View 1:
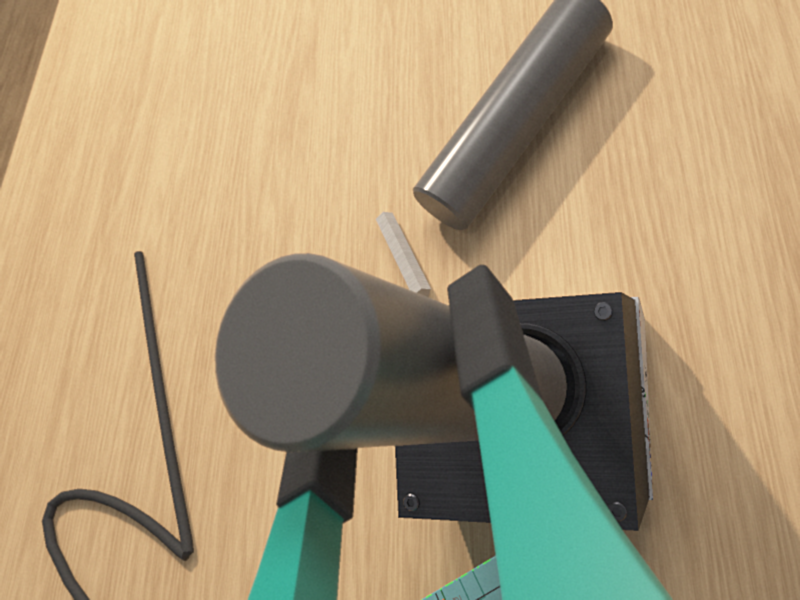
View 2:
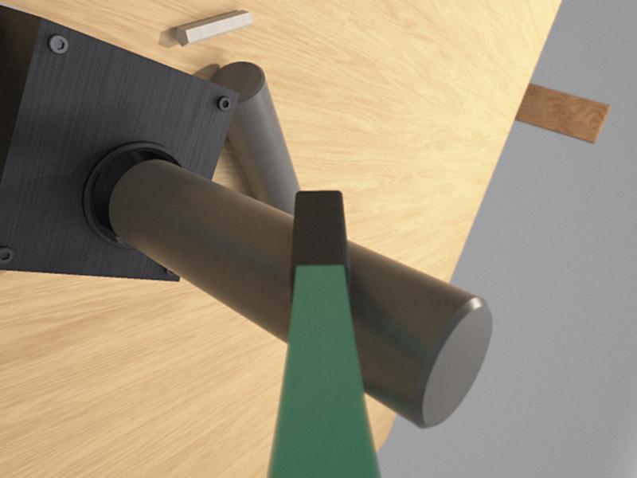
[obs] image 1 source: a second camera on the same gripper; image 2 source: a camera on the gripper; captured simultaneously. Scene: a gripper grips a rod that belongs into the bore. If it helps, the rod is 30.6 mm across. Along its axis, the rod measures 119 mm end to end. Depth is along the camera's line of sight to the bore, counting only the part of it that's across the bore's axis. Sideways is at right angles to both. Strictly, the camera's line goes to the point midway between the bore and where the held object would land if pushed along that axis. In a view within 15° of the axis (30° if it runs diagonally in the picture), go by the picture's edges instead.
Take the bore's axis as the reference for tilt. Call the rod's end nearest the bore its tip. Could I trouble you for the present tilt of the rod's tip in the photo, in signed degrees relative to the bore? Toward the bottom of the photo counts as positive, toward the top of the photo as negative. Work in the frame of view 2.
+5°

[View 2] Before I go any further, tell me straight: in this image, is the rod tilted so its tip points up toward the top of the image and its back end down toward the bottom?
No

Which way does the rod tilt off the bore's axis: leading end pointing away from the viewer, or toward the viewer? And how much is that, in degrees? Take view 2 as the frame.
5 deg toward

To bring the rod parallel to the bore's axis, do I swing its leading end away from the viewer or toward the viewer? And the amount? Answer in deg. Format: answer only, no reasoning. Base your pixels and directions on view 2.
5 deg away
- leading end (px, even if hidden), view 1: (516, 386)
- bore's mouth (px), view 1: (521, 385)
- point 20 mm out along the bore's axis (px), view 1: (504, 389)
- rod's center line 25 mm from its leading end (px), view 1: (489, 382)
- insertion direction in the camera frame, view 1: [0.40, 0.05, 0.92]
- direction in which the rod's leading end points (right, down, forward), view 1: [0.44, 0.16, 0.88]
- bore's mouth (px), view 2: (141, 197)
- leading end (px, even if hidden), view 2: (149, 202)
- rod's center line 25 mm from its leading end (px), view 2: (193, 226)
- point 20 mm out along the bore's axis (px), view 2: (168, 217)
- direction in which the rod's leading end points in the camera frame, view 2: [-0.73, -0.33, 0.59]
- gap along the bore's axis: 5.7 mm
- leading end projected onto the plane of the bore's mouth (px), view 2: (141, 197)
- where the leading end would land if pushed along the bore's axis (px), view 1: (521, 385)

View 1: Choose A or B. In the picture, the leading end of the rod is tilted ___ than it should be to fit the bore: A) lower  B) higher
A

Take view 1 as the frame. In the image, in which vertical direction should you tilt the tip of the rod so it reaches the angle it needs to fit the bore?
Up
